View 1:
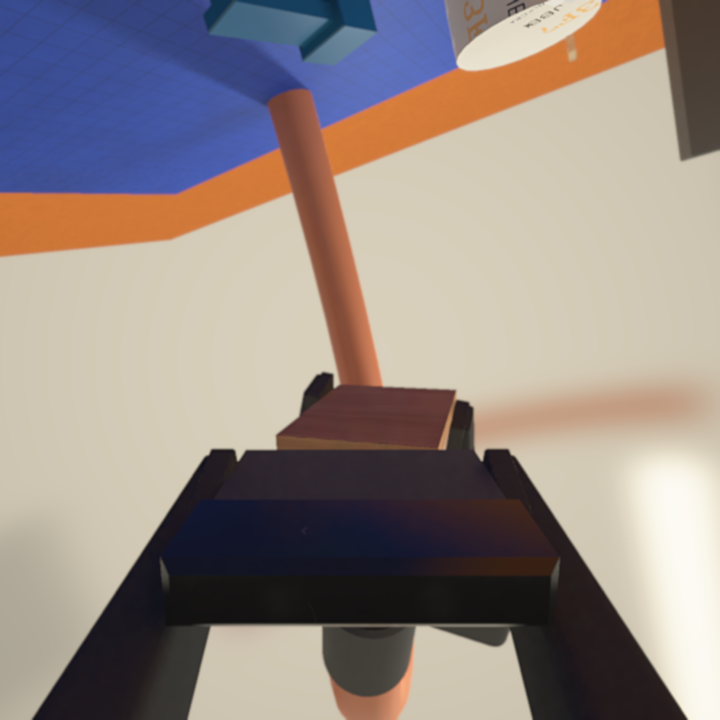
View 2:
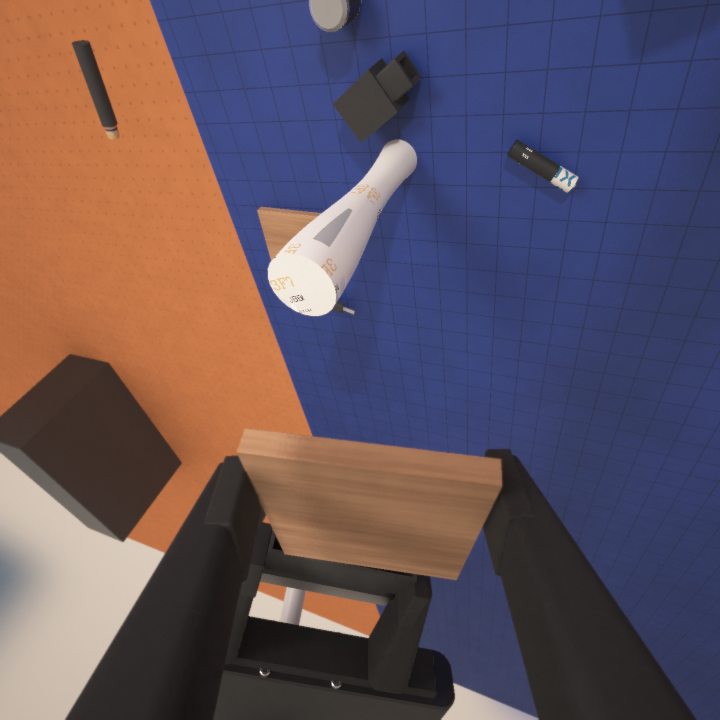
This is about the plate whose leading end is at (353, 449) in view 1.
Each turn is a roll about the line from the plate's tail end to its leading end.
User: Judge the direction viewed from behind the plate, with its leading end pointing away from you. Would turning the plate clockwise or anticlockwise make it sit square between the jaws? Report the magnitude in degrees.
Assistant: Anticlockwise, 9.4°
